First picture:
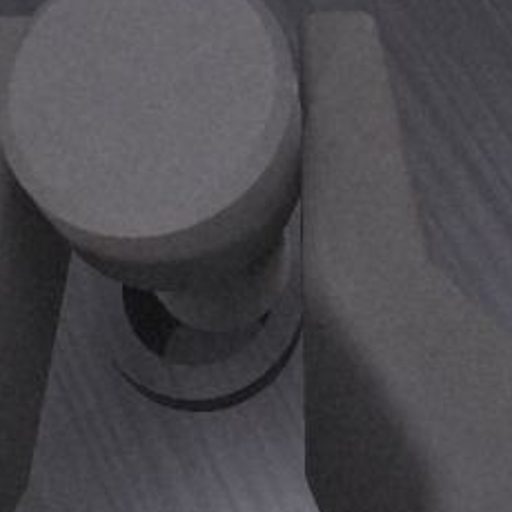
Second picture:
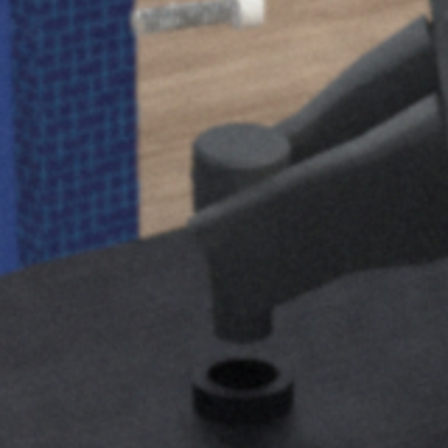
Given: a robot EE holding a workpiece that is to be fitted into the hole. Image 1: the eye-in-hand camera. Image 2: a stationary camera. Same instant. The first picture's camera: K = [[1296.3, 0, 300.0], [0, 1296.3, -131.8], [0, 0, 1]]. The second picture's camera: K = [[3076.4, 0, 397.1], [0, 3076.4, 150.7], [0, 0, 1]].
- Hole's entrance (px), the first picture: [198, 285]
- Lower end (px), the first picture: [220, 258]
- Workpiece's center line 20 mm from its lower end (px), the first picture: [187, 183]
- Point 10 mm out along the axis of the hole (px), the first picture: [190, 255]
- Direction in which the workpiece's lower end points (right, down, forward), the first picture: [0.07, 0.53, 0.85]
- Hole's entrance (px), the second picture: [242, 374]
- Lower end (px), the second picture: [242, 328]
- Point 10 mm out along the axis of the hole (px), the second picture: [242, 325]
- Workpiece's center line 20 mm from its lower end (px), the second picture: [241, 232]
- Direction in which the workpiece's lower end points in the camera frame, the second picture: [-0.01, 0.90, 0.44]
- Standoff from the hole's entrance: 8.3 mm
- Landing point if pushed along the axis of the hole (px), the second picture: [242, 368]
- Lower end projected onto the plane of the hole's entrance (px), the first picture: [225, 283]
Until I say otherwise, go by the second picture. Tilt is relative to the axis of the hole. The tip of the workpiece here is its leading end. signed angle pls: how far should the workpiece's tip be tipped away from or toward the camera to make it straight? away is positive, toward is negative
-4°
